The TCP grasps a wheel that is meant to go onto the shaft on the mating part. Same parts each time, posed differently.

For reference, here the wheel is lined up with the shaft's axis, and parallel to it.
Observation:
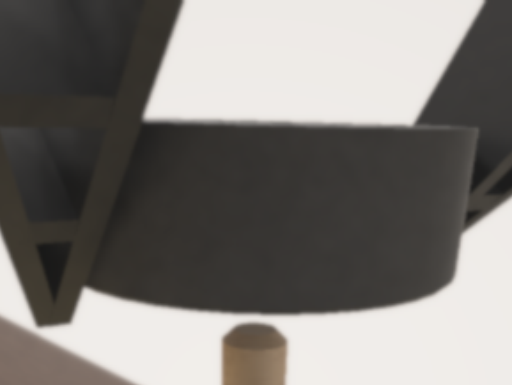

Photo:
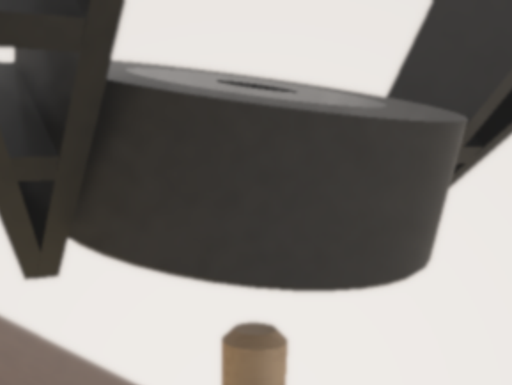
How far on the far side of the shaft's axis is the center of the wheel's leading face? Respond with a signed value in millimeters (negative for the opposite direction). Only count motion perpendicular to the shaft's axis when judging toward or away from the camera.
+3.9
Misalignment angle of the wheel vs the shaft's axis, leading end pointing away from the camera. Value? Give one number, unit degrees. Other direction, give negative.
+5
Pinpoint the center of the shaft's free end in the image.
x=255, y=328

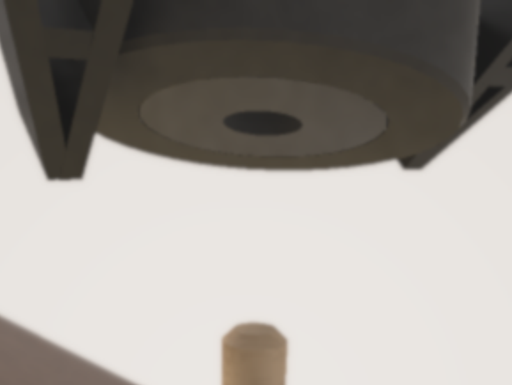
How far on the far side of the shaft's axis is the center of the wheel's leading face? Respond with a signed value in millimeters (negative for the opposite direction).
+5.0
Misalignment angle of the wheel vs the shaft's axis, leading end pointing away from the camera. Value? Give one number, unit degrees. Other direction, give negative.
-17
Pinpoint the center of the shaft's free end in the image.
x=255, y=328

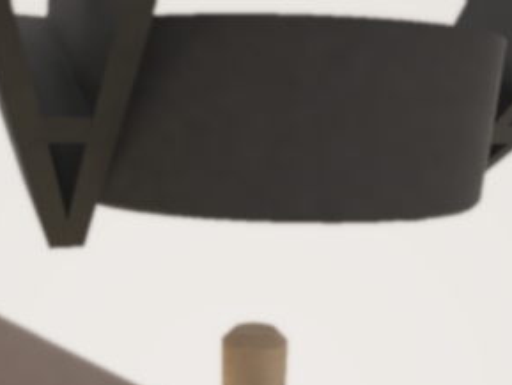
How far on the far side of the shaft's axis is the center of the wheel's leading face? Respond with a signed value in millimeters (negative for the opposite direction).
+1.7
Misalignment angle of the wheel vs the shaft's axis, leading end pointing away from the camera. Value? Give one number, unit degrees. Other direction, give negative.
0
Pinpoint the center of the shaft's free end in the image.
x=255, y=328

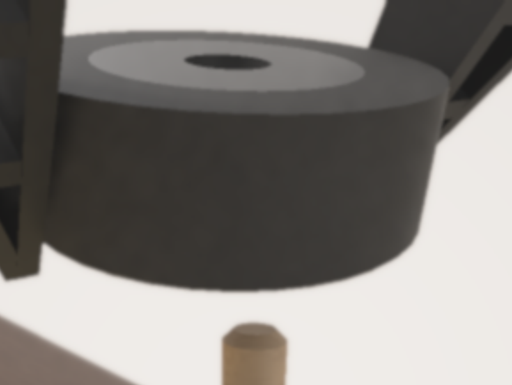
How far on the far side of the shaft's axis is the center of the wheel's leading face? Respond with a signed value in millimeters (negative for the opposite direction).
+2.7
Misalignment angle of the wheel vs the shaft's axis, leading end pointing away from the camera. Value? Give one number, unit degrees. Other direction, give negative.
+12
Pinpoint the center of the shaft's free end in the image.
x=255, y=328

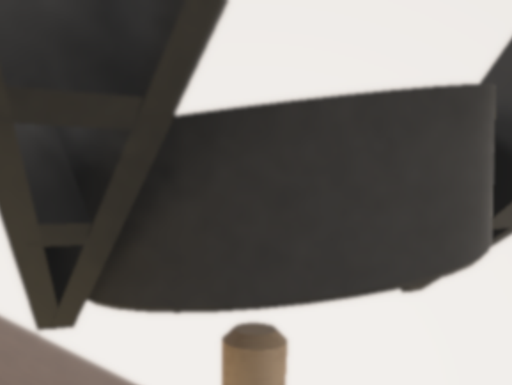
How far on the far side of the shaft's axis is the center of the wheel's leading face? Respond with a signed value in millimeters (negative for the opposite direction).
-4.2
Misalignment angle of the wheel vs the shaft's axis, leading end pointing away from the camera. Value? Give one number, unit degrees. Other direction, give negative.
-2
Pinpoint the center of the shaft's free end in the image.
x=255, y=328

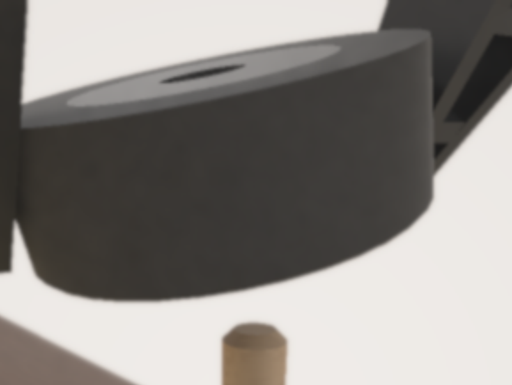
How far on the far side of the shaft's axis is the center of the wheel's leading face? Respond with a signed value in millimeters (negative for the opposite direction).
-0.5
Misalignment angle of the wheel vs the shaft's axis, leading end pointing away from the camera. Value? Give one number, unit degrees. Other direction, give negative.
+8
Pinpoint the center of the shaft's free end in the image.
x=255, y=328

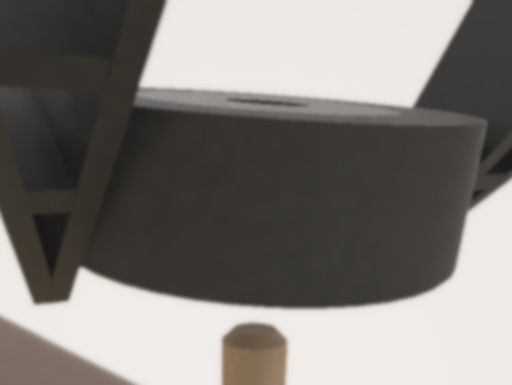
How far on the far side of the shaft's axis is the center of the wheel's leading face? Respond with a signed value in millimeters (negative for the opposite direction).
+0.2
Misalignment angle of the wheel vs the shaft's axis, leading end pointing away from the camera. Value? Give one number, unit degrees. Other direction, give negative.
+3
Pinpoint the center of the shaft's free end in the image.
x=255, y=328
